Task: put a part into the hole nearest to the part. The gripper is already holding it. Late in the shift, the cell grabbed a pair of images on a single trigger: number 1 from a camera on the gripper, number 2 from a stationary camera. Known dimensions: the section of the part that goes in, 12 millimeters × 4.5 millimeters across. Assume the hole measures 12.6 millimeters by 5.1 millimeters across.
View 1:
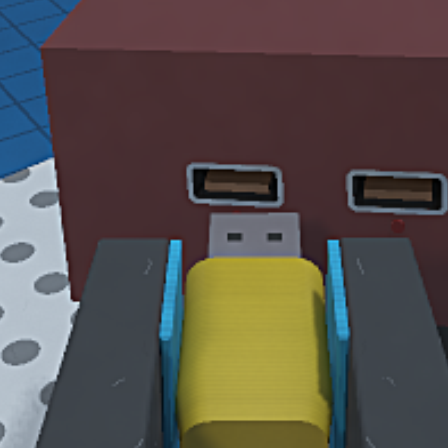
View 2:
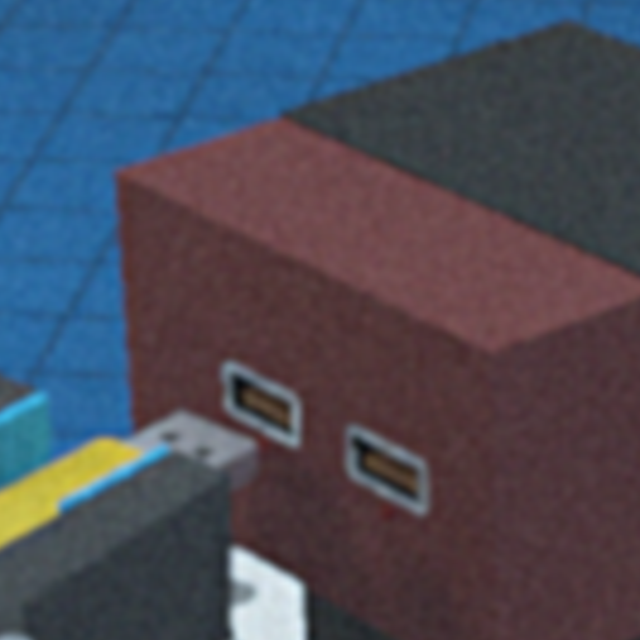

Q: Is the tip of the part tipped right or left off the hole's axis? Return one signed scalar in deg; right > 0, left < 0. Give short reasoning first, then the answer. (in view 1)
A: Tip at [254, 226]
30 mm back along its center line: [254, 384]
If it were straight, that would be at [203, 378]
The difference has a component of 49.8 px right
At about 8.97 px/mm, that's 49.8 / 8.97 = 5.6 mm
Its rear end leans asin(5.6 / 30) = 11° that way, so its tip points left
Answer: -11
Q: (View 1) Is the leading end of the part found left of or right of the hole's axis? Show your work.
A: Tip at [254, 226], hole at [234, 185]
Gap along the axis ≈ 9.6 mm
Pushed straight in, it lands at [267, 188]
Its miss has a component of 31.6 px right
Scale that way ≈ 6.94 px/mm
Offset = 31.6 / 6.94 = 4.6 mm
Answer: Right
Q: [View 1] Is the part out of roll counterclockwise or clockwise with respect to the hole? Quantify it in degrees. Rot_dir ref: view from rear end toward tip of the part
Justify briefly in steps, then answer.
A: Across its tip, its midline runs from [210, 226] to [298, 226]
Matched to the hole, that would run from [210, 229] to [298, 223]
So it's rolled about 4° clockwise
Answer: Clockwise, 4°
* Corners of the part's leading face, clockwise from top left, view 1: [210, 212], [298, 211], [298, 240], [210, 240]
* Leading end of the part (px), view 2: [220, 443]
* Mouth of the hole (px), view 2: [261, 403]
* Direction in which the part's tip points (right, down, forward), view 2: [0.65, -0.45, 0.62]
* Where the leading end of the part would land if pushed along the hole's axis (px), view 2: [286, 419]
